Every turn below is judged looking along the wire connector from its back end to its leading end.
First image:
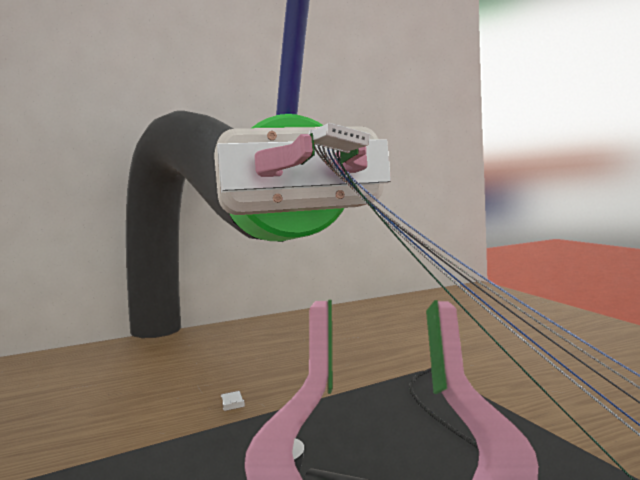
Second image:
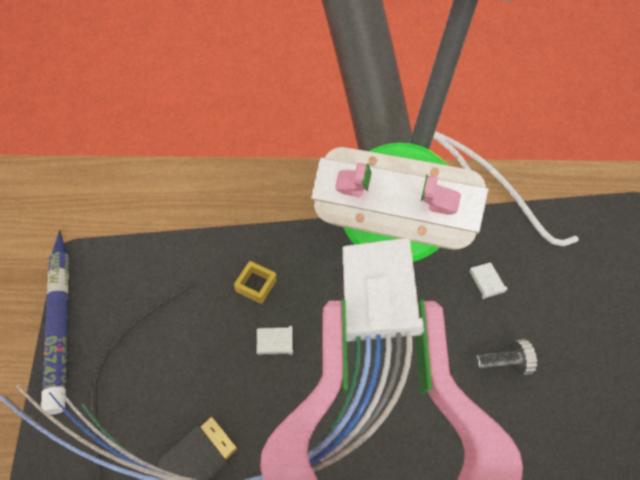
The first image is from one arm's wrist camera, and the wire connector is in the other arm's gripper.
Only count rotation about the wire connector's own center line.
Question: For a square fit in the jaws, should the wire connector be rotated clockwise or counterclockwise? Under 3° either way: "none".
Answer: Clockwise
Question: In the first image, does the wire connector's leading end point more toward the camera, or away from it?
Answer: Toward
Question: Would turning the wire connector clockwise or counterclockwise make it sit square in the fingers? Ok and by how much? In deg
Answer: 15° clockwise
